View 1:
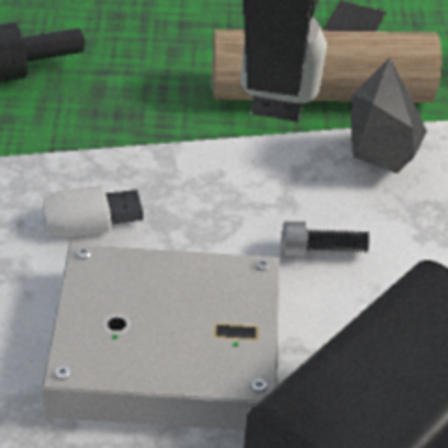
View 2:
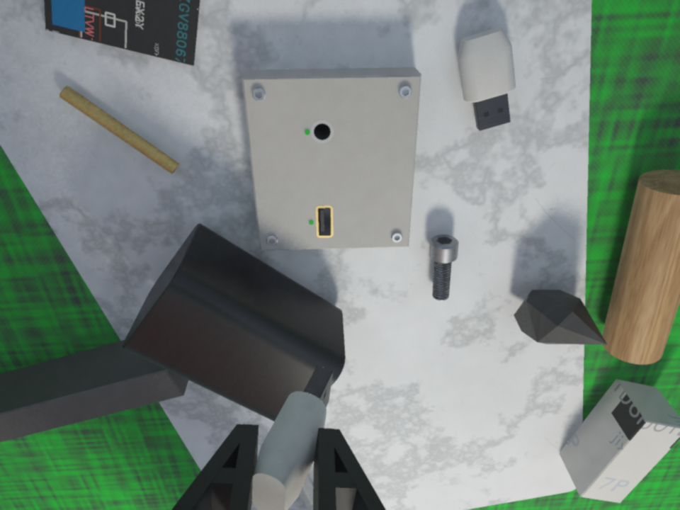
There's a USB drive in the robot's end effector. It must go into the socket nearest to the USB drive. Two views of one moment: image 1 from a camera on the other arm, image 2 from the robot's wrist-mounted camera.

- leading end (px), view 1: (276, 111)
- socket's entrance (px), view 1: (236, 331)
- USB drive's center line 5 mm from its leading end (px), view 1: (277, 100)
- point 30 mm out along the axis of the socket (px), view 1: (242, 260)
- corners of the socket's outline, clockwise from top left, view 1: (216, 324), (257, 327), (256, 339), (215, 336)
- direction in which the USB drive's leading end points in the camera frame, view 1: [-0.01, 0.33, 0.94]
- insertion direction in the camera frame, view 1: [-0.04, 0.64, 0.77]
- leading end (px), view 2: (323, 383)
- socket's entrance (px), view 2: (324, 221)
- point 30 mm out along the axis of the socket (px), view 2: (325, 261)
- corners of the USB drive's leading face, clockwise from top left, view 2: (317, 364), (333, 369), (329, 401), (313, 396)
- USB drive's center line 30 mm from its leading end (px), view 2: (275, 481)
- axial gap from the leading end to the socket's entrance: 83 mm
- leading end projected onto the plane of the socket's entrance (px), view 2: (321, 233)
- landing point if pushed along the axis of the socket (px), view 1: (253, 336)
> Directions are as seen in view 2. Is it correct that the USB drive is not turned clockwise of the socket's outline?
No
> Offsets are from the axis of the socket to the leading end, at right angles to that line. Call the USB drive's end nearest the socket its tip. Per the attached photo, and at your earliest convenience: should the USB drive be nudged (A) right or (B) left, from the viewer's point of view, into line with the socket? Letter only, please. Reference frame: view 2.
A
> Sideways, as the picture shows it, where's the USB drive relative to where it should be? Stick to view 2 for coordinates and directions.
Too far left
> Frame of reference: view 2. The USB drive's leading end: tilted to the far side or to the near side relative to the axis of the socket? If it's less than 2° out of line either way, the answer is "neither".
neither
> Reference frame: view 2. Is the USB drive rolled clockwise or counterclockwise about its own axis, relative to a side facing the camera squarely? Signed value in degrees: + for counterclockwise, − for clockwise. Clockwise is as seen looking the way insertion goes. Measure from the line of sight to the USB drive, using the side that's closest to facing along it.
13
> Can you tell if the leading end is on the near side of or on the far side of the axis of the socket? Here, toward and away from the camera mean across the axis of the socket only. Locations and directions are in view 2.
far side
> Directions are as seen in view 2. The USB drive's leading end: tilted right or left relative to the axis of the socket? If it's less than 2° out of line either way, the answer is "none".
right
